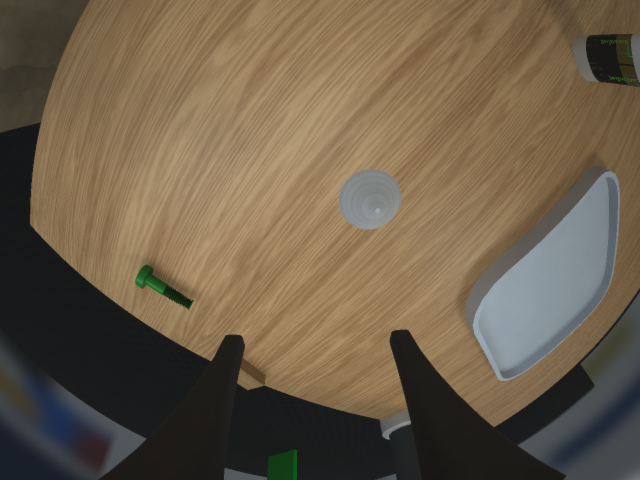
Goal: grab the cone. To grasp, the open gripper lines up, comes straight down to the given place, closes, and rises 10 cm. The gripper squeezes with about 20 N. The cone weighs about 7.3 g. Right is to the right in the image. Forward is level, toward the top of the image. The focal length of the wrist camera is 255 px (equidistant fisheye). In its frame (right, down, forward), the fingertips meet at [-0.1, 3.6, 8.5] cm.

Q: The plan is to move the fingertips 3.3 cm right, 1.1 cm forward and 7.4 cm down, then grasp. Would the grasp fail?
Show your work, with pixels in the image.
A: Open fingertips: [326, 227] and [413, 225]
Their height above the table: 1.4 cm
Way in: clear.
Between the pads: nothing. They close 0.1 cm short of it.
Answer: Yes

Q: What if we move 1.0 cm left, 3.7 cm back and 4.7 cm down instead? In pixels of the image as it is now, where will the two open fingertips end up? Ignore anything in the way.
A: [253, 320] and [343, 319]

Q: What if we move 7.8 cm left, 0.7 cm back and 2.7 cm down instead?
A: [125, 296] and [207, 302]
